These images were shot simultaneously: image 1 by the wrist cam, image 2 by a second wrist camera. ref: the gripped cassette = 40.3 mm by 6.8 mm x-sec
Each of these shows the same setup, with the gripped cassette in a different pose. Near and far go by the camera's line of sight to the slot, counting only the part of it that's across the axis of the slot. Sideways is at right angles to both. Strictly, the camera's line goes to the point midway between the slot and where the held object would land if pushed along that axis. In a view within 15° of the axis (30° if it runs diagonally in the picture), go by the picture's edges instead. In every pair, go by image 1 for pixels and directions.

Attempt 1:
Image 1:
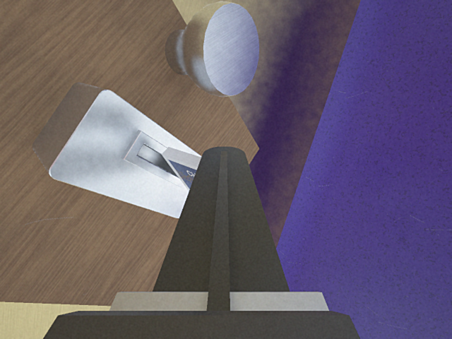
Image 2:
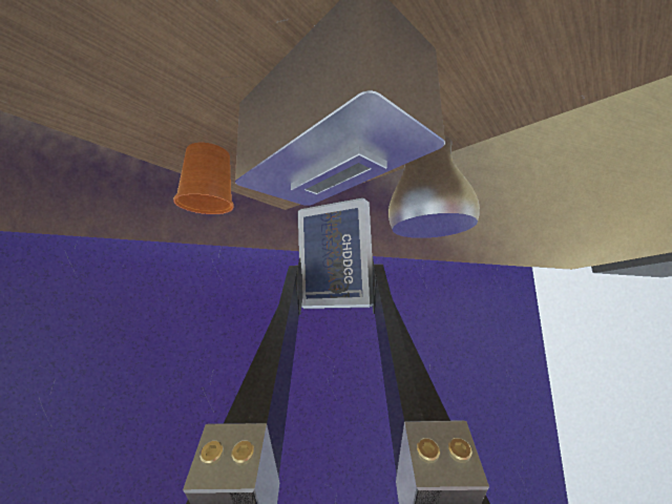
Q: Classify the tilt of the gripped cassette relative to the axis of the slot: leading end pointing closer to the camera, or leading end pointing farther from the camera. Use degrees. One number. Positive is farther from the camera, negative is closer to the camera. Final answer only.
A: -4
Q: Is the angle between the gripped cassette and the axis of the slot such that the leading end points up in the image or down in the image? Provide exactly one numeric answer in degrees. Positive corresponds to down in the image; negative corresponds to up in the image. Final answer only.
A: 6
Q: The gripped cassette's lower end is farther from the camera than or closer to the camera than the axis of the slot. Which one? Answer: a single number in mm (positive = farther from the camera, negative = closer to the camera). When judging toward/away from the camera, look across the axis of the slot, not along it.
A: 3

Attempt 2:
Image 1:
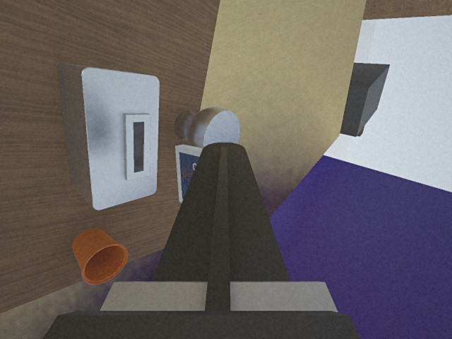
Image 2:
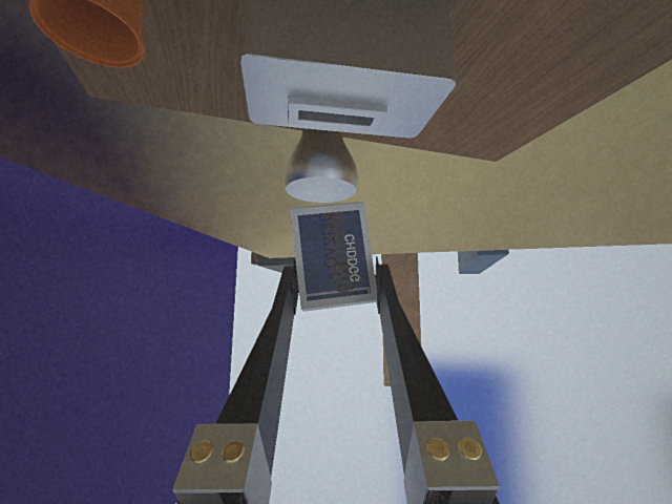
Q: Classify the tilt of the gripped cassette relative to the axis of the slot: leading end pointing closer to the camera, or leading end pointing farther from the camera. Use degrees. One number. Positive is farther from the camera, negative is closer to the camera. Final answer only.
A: 4
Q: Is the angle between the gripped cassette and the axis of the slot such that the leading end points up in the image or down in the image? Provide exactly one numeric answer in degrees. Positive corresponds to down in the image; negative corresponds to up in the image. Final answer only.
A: 7
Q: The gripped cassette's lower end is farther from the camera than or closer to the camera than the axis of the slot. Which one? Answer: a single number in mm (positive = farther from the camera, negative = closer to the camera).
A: 4
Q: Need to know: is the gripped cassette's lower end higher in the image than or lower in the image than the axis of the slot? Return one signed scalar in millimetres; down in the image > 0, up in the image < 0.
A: 2

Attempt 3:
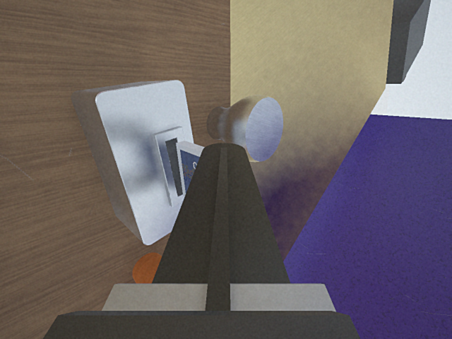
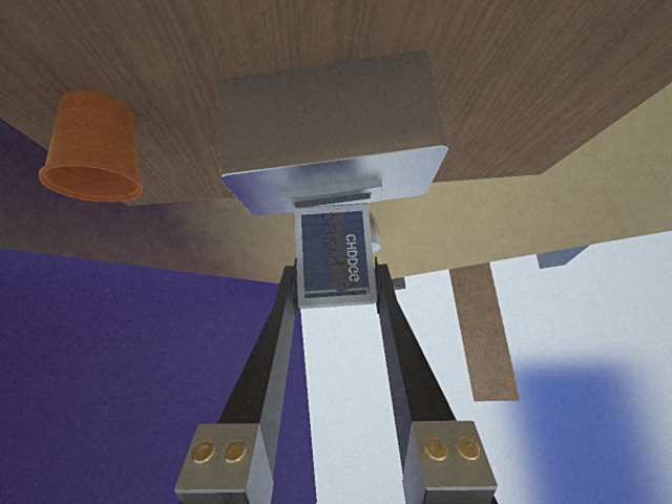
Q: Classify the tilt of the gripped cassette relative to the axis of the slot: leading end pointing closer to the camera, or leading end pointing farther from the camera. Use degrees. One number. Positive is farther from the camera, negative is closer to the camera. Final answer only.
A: -2
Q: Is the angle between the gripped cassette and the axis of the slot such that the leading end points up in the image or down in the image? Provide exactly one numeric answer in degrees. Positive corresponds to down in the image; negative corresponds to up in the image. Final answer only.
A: -2
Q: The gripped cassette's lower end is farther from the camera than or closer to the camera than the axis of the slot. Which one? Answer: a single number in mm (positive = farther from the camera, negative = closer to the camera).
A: 3
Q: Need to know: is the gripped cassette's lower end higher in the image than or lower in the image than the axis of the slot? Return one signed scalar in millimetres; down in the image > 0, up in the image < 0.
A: -1
